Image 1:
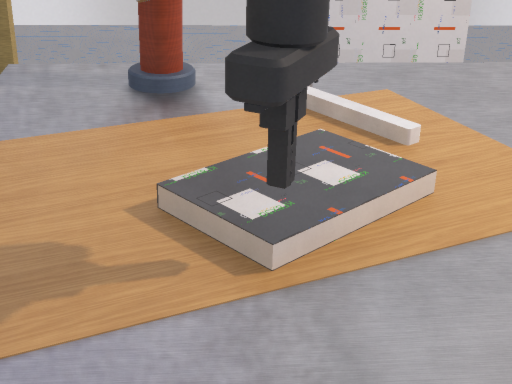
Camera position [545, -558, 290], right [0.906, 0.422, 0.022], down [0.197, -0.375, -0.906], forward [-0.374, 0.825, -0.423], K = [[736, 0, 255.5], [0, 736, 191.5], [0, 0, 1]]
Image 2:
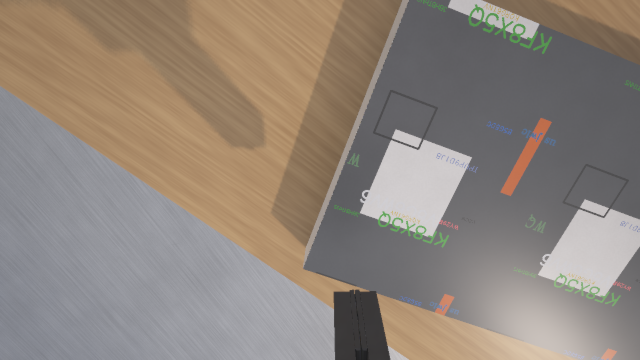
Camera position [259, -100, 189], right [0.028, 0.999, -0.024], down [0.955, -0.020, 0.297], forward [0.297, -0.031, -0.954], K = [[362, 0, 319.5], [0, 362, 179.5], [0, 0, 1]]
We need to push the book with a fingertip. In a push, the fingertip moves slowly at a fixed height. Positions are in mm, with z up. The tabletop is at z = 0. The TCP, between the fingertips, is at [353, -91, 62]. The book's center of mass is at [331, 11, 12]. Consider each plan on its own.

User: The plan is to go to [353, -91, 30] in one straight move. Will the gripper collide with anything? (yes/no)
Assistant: no

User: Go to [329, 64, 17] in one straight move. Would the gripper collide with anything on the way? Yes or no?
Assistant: Yes

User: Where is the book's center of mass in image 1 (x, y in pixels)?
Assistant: [300, 188]

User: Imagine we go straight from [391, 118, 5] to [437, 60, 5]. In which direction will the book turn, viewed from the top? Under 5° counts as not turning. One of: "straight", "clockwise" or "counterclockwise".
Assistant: clockwise

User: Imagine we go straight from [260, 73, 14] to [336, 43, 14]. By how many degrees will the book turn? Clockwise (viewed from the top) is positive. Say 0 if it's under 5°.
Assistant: 20

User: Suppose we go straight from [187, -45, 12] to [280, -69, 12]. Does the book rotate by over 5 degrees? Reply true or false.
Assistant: true

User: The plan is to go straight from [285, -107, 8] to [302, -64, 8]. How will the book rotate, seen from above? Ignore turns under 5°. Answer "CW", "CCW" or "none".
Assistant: none

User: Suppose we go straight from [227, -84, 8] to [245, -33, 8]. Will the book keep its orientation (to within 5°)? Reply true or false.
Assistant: false

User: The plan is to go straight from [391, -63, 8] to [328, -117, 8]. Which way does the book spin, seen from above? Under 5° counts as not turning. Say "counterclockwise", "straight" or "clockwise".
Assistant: clockwise

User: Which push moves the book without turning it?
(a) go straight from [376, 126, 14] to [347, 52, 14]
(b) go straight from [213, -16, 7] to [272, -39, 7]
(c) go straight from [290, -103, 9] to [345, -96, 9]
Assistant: (a)

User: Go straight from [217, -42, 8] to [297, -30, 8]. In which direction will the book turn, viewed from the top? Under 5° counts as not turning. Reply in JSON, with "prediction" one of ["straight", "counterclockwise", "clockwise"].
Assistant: {"prediction": "counterclockwise"}

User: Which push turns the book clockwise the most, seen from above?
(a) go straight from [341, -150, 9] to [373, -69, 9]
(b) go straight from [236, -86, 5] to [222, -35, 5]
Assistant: (b)
